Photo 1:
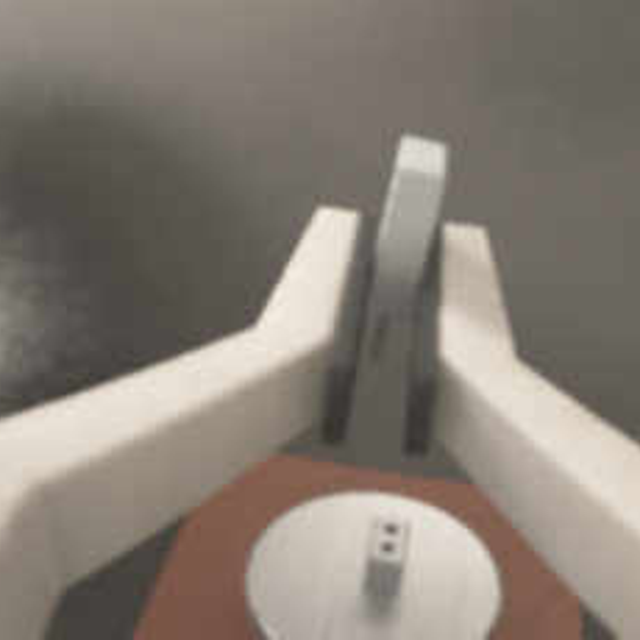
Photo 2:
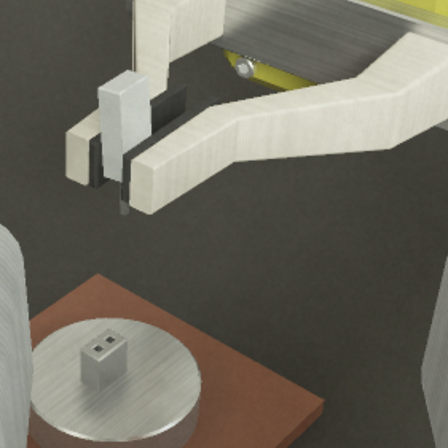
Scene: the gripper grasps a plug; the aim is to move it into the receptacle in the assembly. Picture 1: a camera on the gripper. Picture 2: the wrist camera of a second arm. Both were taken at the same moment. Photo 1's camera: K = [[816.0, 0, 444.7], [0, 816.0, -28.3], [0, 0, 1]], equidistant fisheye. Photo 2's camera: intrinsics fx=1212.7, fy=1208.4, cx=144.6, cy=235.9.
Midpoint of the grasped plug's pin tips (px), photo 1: [375, 349]
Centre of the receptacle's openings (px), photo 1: [389, 537]
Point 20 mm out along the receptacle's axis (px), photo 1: [404, 438]
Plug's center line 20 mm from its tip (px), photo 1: [413, 197]
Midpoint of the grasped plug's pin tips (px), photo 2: [130, 208]
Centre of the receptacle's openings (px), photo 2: [104, 343]
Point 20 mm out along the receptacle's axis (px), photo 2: [106, 262]
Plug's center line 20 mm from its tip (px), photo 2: [124, 106]
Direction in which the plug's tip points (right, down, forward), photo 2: [0.04, 0.84, 0.55]
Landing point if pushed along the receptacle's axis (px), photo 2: [125, 351]
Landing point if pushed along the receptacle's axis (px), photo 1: [354, 536]
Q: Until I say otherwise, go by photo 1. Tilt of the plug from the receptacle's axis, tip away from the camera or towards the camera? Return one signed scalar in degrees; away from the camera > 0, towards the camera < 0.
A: 0.1
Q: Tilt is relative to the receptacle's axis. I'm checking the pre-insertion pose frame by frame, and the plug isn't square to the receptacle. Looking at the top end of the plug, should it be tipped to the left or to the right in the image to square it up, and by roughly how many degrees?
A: To the left, about 5.8°
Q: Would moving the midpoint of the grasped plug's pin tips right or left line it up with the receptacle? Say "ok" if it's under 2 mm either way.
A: Right
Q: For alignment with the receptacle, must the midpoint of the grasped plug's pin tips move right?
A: Yes
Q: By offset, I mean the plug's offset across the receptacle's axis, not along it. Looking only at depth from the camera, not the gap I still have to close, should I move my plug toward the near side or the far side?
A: Toward the far side.
